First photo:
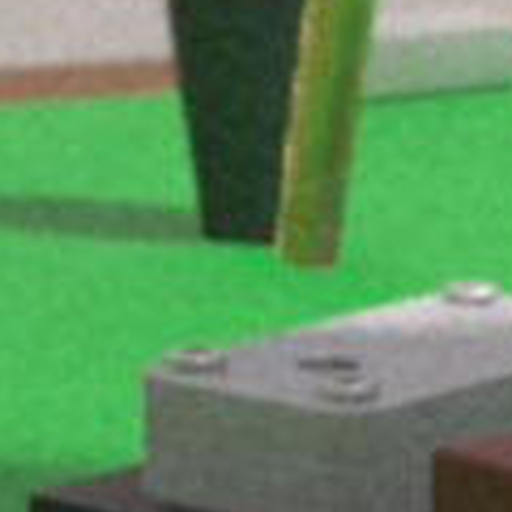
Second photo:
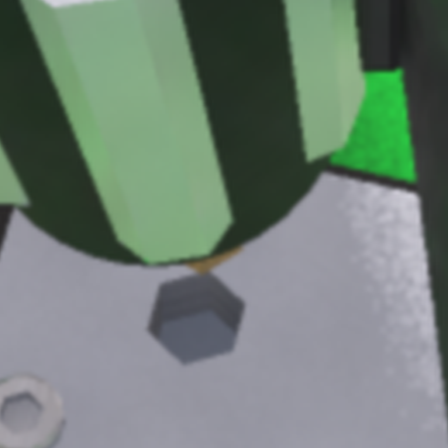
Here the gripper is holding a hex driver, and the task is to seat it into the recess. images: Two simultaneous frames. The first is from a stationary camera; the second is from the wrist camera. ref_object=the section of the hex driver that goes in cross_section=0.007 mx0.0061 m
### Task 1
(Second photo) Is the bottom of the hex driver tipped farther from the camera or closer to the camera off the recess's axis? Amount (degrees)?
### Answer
farther, 10°

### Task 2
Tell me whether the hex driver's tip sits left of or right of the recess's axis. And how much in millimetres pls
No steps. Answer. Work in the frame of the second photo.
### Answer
right, 0.8 mm

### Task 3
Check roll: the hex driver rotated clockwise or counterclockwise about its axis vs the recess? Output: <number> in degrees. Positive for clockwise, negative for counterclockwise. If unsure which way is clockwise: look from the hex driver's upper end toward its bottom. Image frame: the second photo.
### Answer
-15

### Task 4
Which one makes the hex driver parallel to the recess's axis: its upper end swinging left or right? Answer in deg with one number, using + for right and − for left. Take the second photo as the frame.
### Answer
3

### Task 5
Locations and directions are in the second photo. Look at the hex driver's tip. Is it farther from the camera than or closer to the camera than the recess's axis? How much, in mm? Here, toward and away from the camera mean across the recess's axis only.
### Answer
farther, 2.7 mm

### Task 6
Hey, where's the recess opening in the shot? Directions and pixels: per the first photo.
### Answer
[327, 364]

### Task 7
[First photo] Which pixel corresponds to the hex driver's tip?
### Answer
[305, 260]

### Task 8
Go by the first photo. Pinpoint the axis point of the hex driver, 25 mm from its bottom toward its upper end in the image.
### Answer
[338, 28]

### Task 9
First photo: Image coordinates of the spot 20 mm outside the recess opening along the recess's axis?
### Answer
[327, 176]

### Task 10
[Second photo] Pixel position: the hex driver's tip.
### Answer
[202, 229]

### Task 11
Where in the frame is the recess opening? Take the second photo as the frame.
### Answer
[196, 317]

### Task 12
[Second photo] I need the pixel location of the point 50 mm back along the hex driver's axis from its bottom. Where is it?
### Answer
[147, 37]

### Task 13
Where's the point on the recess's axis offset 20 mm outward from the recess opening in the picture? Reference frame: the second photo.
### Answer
[191, 214]

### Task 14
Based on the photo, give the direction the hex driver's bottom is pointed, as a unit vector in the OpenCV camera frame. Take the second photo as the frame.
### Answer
[0.05, 0.39, 0.92]

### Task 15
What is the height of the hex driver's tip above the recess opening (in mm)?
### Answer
10.7 mm

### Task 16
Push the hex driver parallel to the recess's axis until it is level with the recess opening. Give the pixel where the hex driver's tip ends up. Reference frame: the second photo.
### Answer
[204, 283]

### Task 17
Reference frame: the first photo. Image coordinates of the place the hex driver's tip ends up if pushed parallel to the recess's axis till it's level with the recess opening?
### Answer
[306, 361]
